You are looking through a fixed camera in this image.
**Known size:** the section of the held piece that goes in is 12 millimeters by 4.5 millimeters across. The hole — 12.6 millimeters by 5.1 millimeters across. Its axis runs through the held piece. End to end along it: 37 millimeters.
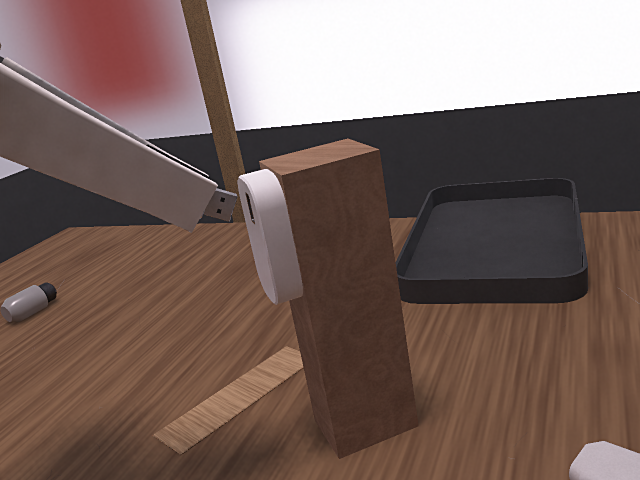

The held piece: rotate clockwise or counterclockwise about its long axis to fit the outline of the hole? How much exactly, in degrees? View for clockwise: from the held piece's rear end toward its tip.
0.0°
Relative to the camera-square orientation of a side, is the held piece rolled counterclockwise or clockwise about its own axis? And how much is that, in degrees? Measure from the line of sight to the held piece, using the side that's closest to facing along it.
Clockwise, 12.1°
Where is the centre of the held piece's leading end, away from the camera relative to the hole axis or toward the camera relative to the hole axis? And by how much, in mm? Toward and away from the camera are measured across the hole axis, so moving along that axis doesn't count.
Unclear from this view: probably between 7 mm toward and 4 mm away. A closer look or another angle would help.
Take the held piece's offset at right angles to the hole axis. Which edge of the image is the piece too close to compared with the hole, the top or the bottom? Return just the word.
top
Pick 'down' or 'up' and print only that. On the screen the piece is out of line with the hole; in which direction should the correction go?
down
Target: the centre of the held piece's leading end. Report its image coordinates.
(233, 207)
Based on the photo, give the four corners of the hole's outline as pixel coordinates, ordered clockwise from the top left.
(245, 193), (248, 196), (254, 222), (251, 220)
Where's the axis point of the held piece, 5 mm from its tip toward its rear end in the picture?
(222, 204)
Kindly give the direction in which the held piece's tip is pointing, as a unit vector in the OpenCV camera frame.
[0.93, 0.26, 0.28]
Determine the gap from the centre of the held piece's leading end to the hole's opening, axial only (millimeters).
8 mm
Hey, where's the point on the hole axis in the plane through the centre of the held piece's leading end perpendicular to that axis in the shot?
(233, 212)
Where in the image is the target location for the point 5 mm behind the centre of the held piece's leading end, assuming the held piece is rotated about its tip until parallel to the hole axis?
(222, 210)
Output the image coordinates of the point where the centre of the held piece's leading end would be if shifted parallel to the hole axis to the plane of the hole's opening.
(250, 203)
